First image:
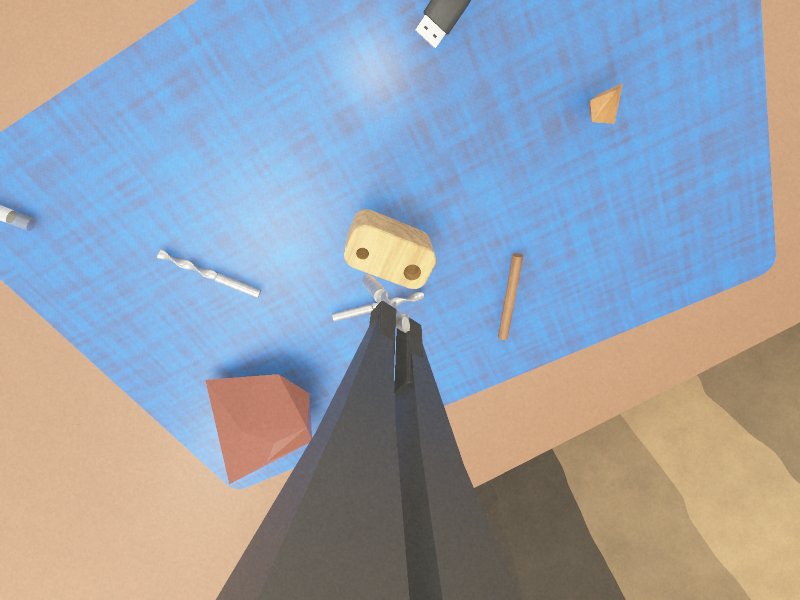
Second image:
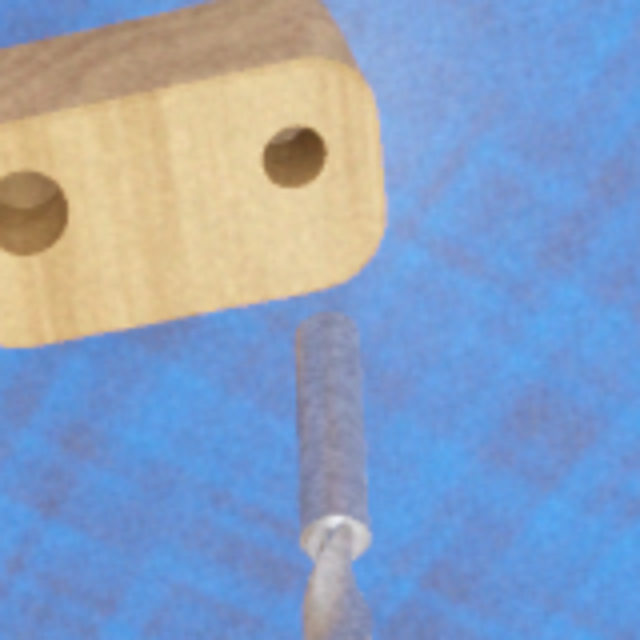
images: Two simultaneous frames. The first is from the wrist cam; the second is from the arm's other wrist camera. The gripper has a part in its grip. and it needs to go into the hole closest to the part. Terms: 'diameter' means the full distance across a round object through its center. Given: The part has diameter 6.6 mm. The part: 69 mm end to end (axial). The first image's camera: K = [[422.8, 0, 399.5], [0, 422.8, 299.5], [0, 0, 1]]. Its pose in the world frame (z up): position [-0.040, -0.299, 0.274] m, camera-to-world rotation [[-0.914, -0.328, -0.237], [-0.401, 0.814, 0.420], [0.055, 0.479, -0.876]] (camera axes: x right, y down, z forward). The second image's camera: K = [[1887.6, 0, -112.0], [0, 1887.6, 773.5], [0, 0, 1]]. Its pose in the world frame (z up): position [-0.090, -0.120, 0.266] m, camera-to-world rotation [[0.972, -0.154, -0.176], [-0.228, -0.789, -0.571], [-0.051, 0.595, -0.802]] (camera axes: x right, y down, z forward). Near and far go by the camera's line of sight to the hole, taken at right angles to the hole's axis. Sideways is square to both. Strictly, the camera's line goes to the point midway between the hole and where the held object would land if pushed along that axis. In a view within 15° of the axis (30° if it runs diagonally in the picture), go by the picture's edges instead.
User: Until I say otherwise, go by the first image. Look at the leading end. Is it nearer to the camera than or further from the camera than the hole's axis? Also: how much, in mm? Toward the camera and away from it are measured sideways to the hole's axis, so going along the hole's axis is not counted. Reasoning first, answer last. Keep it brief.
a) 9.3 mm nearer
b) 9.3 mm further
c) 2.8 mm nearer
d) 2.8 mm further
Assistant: The first image: leading end at (367, 280), hole at (362, 253)
The second image: leading end at (326, 331), hole at (294, 157)
Let g be the gap along the axis, d the offset away from the first image's camera, and s the offset to the right in the first image
s ≈ 3.4 mm
In the first image it looks 13.5 mm out along the axis: 0.38 g + 0.92 d - 0.02 s = 13.5
In the second image it looks 17.9 mm out along the axis: 0.35 g - 0.93 d + 0.1 s = 17.9
Solving: g = 42.6 mm, d = -2.8 mm
Answer: c
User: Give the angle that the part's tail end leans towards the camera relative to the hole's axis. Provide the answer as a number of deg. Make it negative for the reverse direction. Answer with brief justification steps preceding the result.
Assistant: Leading end at (367, 280)
50 mm back along its center line: (392, 309)
If it were straight, that would be at (365, 332)
The difference has a component of 21.7 px nearer to the camera
At about 2.06 px/mm, that's 21.7 / 2.06 = 10.5 mm
Its tail end leans asin(10.5 / 50) = 12° that way, so its leading end points further from the camera
Answer: 12
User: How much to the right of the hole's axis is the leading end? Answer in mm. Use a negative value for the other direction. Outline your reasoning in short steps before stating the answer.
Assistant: Leading end at (367, 280), hole at (362, 253)
Gap along the axis ≈ 42.6 mm
Pushed straight in, it lands at (368, 249)
Its miss has a component of 5.5 px to the right
Scale that way ≈ 1.64 px/mm
Offset = 5.5 / 1.64 = 3.4 mm
Answer: 3.4
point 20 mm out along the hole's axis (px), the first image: (361, 267)
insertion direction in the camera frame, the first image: [-0.06, -0.48, 0.88]
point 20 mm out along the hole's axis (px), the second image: (315, 215)
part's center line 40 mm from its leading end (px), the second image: (337, 614)
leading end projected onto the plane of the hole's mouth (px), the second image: (279, 191)
